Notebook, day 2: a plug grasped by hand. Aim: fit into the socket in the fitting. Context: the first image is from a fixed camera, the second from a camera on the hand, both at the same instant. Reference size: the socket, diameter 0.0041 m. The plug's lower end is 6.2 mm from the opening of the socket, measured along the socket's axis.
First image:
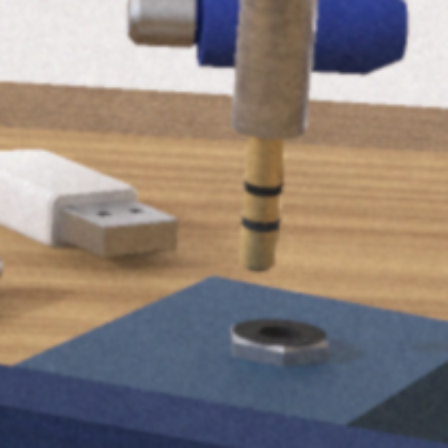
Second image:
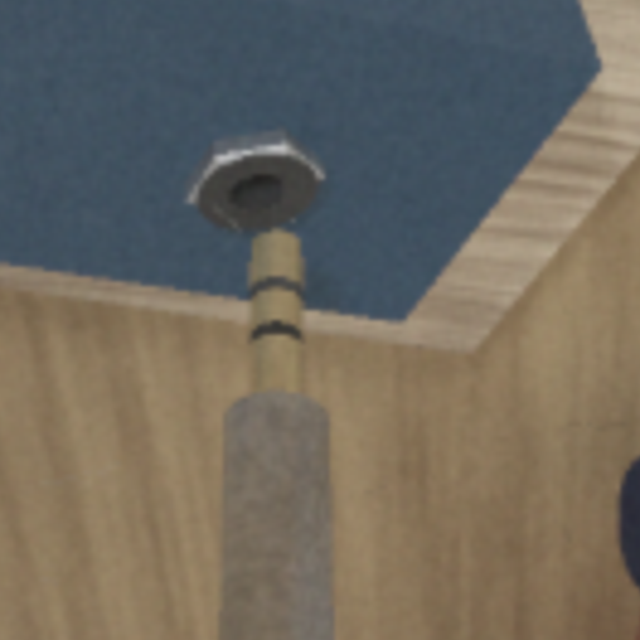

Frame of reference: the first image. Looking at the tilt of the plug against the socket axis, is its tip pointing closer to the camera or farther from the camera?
farther
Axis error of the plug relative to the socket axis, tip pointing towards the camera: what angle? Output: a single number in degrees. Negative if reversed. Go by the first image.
-9
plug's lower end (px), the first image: [257, 266]
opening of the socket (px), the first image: [279, 332]
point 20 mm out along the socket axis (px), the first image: [294, 123]
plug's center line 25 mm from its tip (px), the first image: [278, 10]
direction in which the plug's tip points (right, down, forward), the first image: [-0.10, 0.91, 0.40]
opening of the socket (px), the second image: [257, 192]
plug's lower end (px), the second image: [276, 239]
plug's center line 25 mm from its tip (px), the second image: [276, 581]
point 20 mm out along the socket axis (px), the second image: [304, 436]
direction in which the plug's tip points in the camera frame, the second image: [0.00, -0.67, 0.74]
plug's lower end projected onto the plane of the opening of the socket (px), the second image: [262, 169]
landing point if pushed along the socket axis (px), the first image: [252, 329]
